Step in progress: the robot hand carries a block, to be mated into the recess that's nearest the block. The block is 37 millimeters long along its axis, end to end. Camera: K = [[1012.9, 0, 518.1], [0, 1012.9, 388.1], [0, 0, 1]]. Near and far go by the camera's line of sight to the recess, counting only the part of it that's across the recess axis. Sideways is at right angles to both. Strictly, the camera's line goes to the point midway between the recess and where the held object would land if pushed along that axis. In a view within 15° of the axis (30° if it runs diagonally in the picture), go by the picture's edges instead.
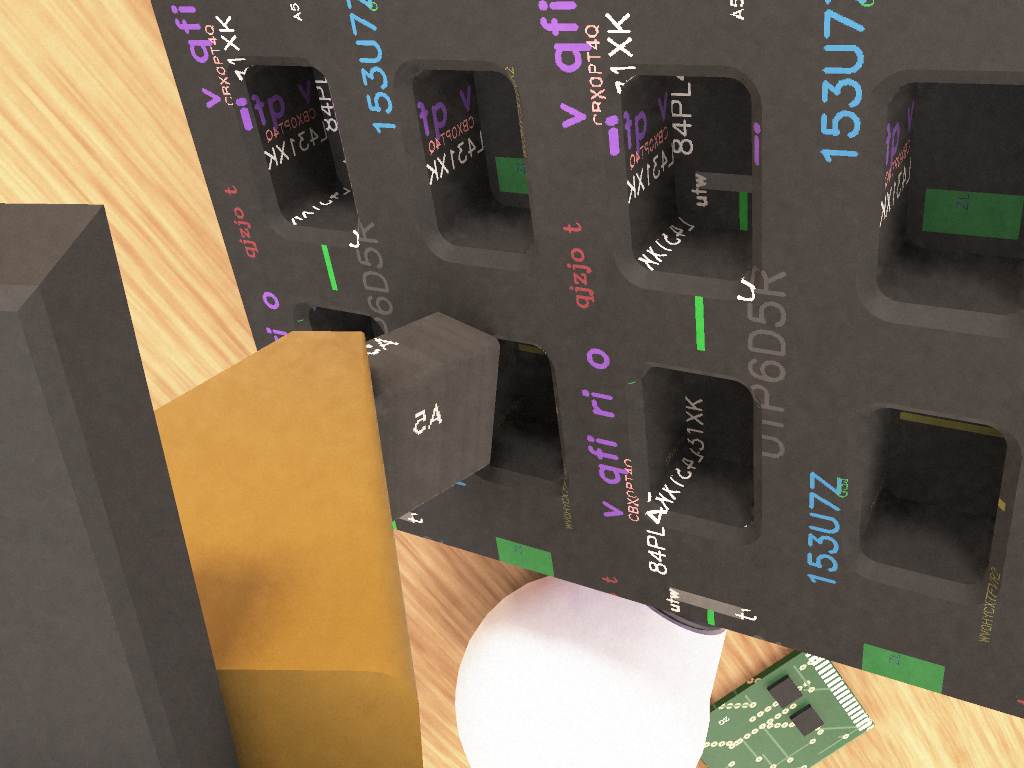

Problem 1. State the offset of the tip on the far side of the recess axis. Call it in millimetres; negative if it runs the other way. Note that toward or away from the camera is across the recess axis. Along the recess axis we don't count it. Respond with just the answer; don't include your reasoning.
0
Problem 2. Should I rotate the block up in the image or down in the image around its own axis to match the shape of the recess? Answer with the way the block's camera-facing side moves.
Up
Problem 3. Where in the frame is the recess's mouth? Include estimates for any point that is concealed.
(506,415)
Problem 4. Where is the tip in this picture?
(463,389)
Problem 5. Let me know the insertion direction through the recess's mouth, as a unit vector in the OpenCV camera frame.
[0.50, -0.51, 0.70]
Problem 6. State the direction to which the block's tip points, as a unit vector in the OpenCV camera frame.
[0.63, -0.34, 0.70]
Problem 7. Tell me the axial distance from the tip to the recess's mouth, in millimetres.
2 mm
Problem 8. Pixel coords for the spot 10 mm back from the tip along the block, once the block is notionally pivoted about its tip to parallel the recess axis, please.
(419,431)
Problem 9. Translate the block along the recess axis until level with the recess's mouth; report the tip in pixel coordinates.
(472,380)
